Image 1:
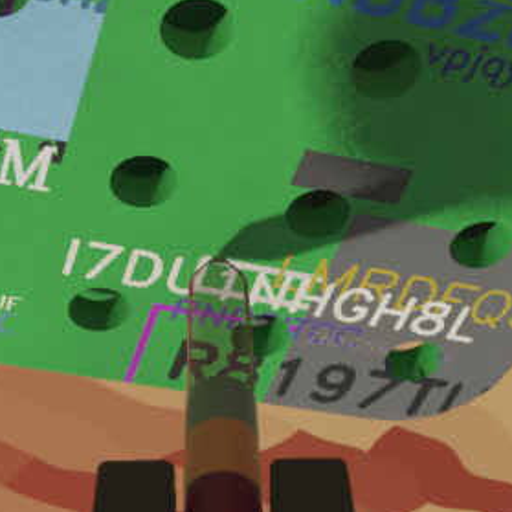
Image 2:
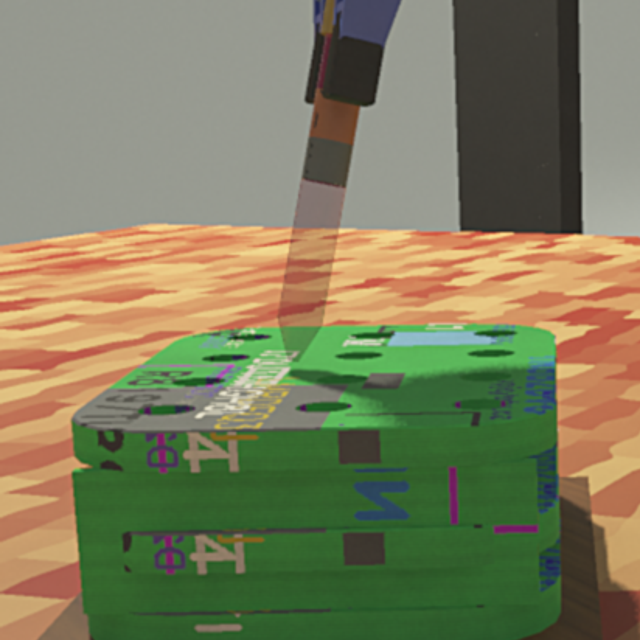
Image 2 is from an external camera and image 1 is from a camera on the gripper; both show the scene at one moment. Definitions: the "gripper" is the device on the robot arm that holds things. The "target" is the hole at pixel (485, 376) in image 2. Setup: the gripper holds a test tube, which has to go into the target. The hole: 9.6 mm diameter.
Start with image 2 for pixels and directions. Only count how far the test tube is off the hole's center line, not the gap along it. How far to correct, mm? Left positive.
-36 mm
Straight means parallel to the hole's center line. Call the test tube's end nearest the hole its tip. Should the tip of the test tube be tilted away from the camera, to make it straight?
Yes
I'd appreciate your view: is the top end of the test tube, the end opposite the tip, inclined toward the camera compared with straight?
No
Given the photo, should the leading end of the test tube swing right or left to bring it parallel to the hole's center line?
right
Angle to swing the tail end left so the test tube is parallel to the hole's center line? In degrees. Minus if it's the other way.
12
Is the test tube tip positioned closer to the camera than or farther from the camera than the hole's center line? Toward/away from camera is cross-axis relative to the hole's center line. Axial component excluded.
farther
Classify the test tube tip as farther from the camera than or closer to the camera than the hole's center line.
farther
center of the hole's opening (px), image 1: [385, 70]
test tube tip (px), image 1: [217, 261]
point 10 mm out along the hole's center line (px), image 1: [401, 114]
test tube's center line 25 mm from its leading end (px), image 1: [219, 359]
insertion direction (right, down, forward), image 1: [-0.05, -0.60, 0.80]
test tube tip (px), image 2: [292, 360]
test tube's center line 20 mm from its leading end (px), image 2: [310, 257]
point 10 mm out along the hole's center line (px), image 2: [484, 323]
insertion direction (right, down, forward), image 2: [0.01, 0.98, 0.22]
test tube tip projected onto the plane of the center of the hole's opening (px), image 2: [293, 368]
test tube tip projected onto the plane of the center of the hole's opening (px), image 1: [217, 253]
